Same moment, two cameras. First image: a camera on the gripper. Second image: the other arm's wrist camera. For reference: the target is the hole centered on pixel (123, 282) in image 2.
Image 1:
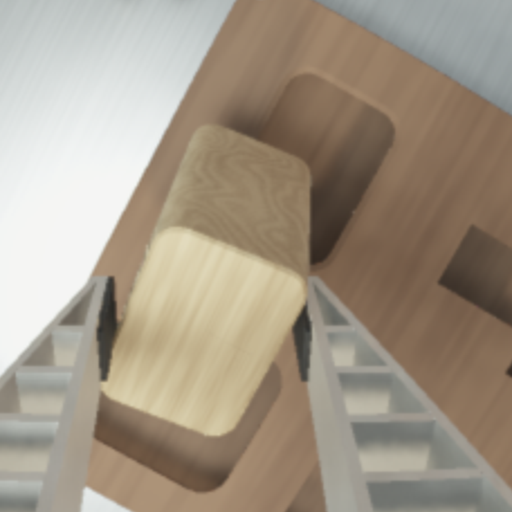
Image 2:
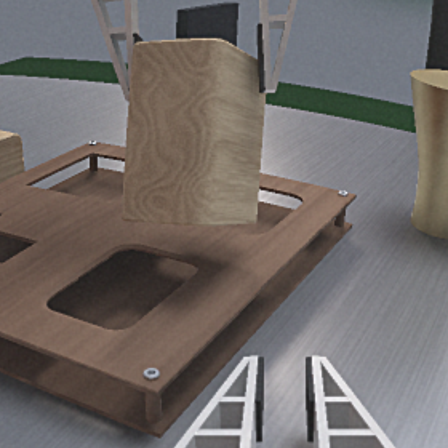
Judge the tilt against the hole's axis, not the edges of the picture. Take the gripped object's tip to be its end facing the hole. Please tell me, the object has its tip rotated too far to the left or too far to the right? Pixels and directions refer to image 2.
Too far to the left.

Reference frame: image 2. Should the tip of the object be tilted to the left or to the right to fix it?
The tip should be tilted to the right.

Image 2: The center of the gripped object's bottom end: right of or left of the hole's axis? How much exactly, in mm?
26 mm right

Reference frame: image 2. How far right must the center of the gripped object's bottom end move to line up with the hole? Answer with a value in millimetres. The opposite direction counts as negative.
-26

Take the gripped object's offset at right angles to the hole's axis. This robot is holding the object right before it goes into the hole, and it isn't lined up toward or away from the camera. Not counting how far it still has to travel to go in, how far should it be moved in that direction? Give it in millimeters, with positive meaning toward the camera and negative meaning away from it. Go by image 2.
+11 mm

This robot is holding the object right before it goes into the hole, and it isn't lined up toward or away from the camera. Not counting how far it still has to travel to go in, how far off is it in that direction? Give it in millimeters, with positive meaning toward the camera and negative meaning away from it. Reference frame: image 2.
-11 mm

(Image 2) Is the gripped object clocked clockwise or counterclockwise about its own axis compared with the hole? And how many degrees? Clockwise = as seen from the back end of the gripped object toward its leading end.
5 degrees counterclockwise

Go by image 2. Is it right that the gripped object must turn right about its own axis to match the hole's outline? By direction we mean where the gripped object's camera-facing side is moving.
no

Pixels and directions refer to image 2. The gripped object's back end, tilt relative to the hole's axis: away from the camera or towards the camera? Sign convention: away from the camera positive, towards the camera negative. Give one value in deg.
21

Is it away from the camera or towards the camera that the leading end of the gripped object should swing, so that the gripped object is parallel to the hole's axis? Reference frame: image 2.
away

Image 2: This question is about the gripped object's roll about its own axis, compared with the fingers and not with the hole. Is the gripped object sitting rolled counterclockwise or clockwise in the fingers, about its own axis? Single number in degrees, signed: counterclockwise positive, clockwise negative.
-21
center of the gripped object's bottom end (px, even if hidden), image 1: [225, 216]
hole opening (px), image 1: [309, 169]
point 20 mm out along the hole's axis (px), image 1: [311, 172]
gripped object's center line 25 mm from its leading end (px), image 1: [215, 258]
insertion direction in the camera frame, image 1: [0.10, -0.19, 0.98]
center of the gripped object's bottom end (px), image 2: [192, 221]
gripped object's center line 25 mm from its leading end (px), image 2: [196, 154]
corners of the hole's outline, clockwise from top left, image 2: [37, 303], [125, 242], [204, 264], [122, 332]
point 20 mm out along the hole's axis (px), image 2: [121, 233]
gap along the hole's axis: 19 mm
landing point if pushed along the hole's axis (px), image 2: [192, 266]
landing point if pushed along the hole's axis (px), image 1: [229, 210]
